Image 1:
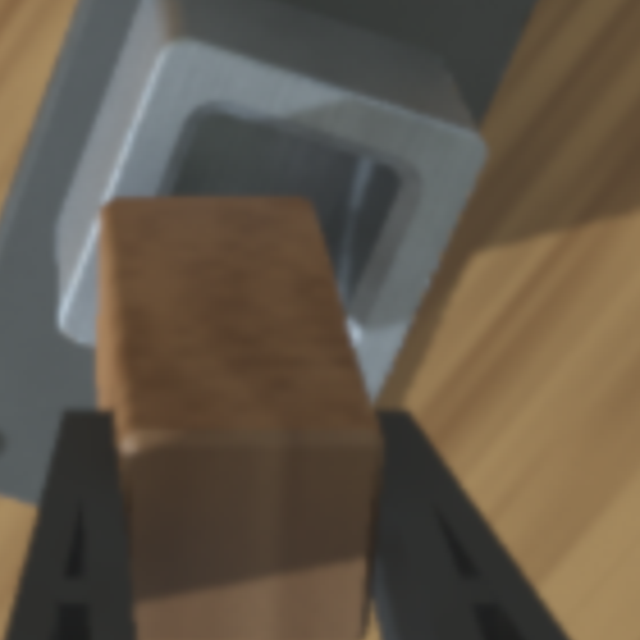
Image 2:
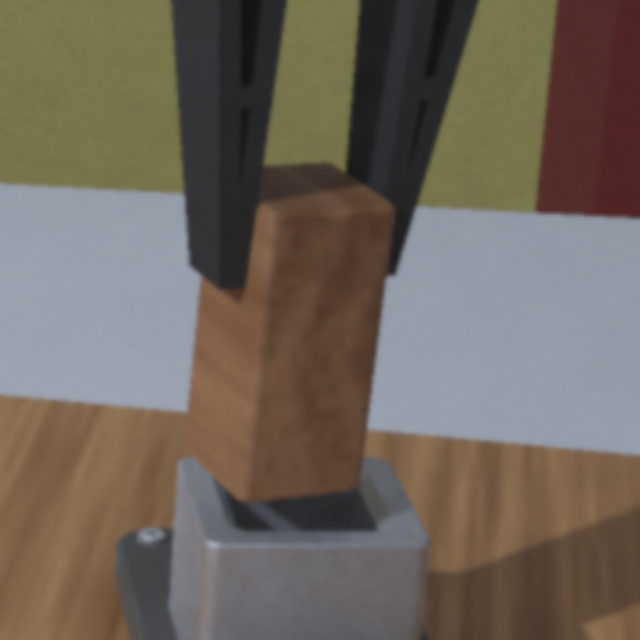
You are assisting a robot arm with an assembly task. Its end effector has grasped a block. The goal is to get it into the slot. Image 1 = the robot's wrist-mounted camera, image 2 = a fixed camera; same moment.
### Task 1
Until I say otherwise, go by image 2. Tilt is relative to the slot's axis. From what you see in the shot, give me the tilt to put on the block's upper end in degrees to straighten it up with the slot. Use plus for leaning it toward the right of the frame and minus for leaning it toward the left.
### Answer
-2°

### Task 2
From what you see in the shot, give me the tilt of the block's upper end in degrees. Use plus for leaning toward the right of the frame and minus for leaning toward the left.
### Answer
2°

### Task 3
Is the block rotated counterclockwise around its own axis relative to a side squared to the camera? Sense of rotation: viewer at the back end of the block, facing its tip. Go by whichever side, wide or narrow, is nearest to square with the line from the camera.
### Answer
yes

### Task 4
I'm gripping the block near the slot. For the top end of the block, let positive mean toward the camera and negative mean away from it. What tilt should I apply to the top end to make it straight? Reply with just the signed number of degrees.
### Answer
-2

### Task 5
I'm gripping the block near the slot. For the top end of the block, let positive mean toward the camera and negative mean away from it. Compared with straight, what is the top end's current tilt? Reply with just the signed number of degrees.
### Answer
2

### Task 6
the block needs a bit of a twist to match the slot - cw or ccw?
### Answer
cw

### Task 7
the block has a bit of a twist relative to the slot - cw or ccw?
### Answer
ccw

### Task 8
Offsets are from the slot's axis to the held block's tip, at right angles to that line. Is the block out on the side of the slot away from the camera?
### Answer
No
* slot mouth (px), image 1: x=269, y=240
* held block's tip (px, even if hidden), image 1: x=202, y=289
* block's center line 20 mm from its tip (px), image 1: x=222, y=399
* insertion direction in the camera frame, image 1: [0.02, -0.39, 0.92]
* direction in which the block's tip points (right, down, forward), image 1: [0.00, -0.43, 0.90]
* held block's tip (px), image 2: x=270, y=471
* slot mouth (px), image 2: x=300, y=498
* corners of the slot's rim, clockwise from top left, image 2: x=221, y=471, x=356, y=472, x=383, y=527, x=241, y=527
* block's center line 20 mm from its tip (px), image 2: x=285, y=337
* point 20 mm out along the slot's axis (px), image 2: x=311, y=365
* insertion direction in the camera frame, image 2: [-0.06, 0.94, 0.34]
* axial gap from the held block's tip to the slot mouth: 6.0 mm
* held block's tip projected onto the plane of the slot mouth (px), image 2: x=267, y=510
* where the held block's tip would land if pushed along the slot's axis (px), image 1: x=198, y=262
